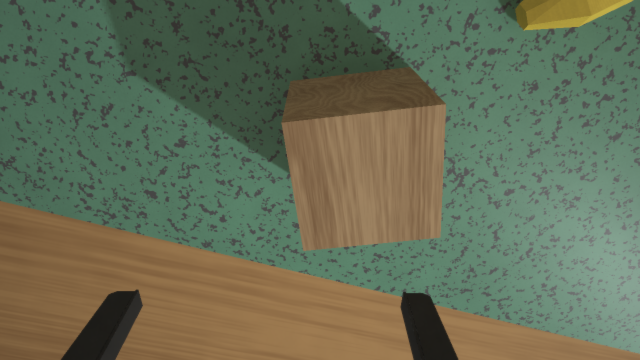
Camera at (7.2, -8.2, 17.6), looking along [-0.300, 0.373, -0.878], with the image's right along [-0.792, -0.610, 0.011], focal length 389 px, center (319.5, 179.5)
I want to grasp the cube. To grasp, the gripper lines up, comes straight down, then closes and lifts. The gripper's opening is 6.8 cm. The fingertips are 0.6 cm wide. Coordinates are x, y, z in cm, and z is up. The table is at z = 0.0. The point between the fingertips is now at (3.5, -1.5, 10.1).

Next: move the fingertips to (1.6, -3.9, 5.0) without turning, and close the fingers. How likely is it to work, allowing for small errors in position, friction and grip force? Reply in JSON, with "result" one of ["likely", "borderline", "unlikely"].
{"result": "likely"}

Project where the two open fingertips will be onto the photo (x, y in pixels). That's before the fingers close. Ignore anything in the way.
(272, 178) and (456, 180)
